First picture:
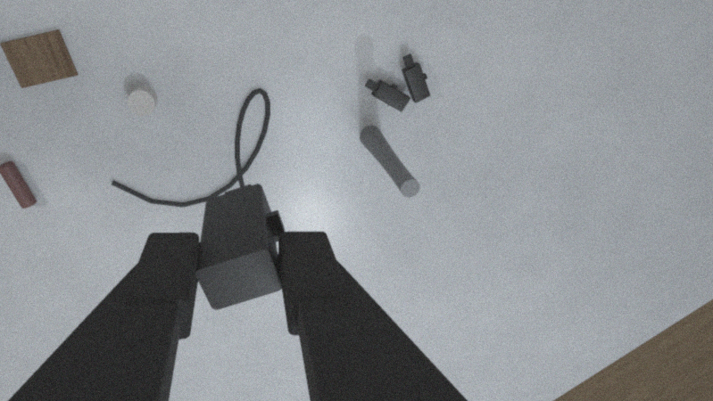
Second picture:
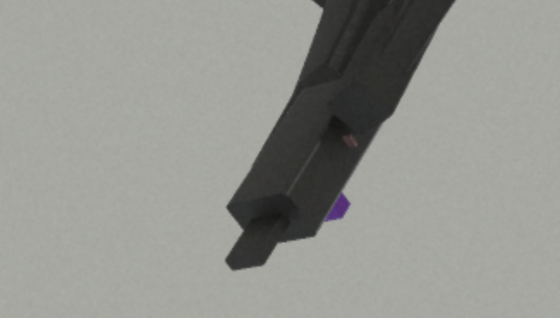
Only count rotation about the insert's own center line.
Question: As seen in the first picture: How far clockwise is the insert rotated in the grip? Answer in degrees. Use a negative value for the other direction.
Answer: -20
